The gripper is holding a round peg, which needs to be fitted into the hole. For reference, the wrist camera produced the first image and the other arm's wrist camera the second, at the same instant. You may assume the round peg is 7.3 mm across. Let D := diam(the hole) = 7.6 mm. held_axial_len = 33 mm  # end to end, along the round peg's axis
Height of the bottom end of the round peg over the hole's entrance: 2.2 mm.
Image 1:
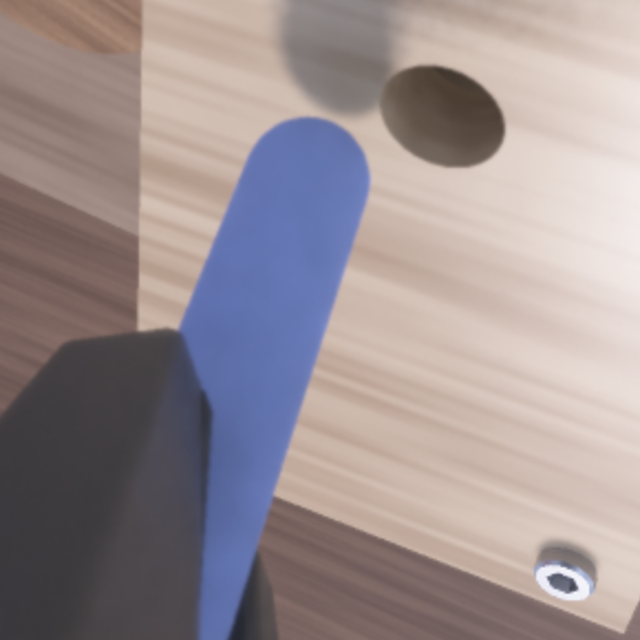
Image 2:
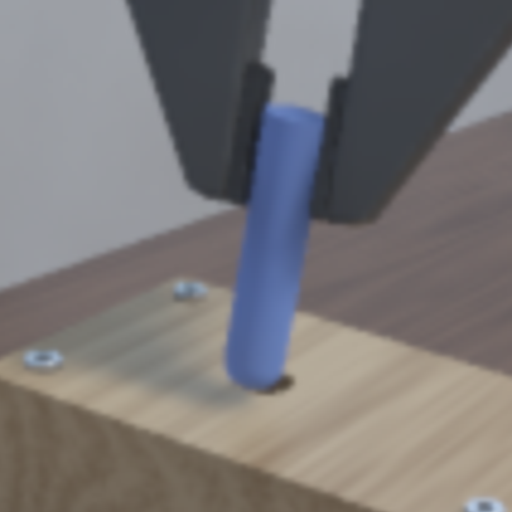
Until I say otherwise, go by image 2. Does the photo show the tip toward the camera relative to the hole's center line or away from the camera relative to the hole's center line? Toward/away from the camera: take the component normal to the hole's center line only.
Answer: Toward
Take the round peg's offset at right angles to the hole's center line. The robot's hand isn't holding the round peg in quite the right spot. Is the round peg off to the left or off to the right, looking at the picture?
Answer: It's off to the left.
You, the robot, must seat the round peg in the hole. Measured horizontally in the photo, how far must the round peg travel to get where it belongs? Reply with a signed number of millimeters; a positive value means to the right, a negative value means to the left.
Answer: +1.7 mm
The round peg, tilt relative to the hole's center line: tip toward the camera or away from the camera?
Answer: Toward
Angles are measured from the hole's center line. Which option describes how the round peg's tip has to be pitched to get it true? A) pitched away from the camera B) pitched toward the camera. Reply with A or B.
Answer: A
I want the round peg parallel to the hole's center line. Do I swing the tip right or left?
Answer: Right
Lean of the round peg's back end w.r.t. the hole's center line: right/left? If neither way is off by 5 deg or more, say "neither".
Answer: Right
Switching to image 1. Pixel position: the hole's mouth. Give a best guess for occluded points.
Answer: [441, 117]
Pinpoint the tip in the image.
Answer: [323, 135]
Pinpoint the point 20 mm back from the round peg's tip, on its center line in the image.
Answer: [218, 426]
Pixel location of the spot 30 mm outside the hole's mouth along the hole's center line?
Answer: [234, 548]
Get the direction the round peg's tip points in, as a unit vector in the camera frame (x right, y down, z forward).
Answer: [0.27, -0.68, 0.68]
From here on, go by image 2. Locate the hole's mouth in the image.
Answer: [263, 381]
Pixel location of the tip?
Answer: [249, 387]
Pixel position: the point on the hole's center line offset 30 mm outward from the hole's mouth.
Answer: [270, 143]
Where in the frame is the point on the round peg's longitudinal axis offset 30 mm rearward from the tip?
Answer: [292, 142]
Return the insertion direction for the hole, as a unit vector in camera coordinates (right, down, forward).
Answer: [-0.10, 0.87, 0.47]
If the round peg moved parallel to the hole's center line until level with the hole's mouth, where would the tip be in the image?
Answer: [249, 403]
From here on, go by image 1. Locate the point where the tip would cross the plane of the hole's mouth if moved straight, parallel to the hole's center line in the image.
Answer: [335, 112]
